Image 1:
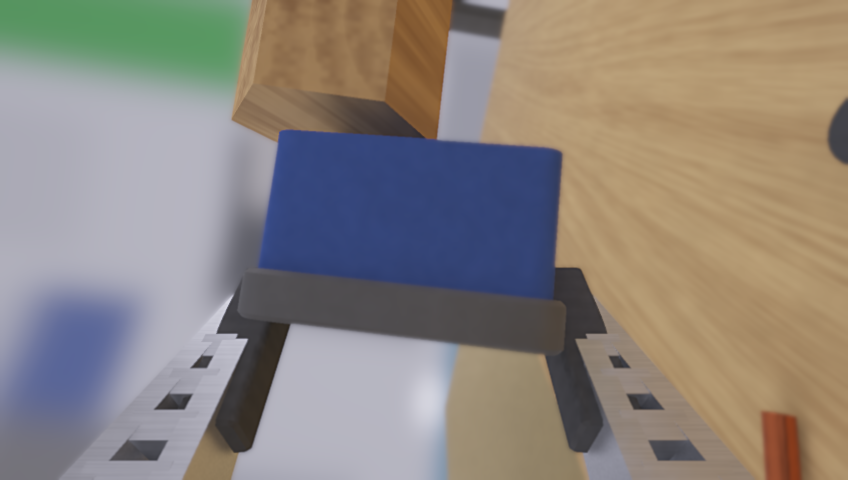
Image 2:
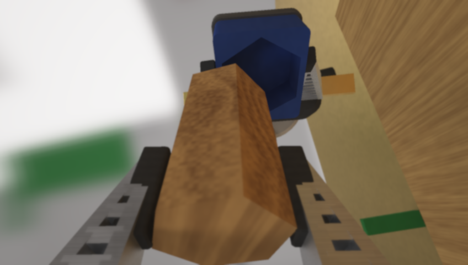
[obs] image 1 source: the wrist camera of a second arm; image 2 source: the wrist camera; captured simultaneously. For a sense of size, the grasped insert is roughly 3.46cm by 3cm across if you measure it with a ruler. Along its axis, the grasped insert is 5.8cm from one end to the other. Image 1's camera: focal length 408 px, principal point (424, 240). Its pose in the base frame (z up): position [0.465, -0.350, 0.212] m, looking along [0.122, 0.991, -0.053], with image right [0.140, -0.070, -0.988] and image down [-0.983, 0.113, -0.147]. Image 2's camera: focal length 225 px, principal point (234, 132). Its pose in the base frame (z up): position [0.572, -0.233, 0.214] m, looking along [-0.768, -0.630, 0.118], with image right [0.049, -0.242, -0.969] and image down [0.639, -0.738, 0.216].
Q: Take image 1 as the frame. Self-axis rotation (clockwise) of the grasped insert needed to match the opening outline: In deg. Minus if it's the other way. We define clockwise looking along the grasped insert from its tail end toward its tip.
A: -20

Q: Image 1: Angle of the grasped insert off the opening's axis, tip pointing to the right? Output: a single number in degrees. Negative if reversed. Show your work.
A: Tip at (335, 134)
20 mm back along its center line: (350, 24)
If it were straight, that would be at (350, 24)
The difference has a component of 0.0 px to the right
At about 5.87 px/mm, that's 0.0 / 5.87 = 0.0 mm
Its tail end leans asin(0.0 / 20) = 0° that way
Answer: 0
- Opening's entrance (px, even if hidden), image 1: (428, 183)
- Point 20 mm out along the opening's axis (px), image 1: (440, 75)
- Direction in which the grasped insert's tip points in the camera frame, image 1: [-0.11, 0.99, -0.12]
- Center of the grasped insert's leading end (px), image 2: (224, 101)
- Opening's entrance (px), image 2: (261, 81)
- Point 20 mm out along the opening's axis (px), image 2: (267, 107)
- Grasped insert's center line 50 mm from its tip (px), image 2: (221, 206)
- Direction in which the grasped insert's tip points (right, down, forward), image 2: [-0.02, -0.65, 0.76]
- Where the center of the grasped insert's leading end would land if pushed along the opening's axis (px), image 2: (224, 93)
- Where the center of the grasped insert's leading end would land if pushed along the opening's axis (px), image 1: (330, 168)
